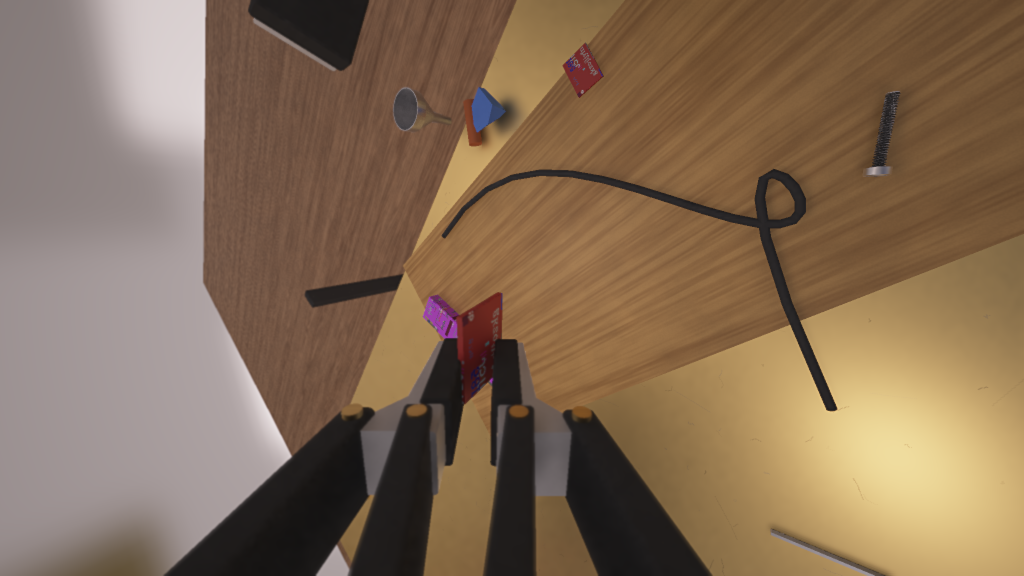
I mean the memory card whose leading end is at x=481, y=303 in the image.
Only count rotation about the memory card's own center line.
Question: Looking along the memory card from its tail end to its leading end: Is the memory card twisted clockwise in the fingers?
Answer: No
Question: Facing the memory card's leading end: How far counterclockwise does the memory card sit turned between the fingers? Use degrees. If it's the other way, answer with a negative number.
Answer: -30
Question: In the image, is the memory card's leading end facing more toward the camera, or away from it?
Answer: Toward
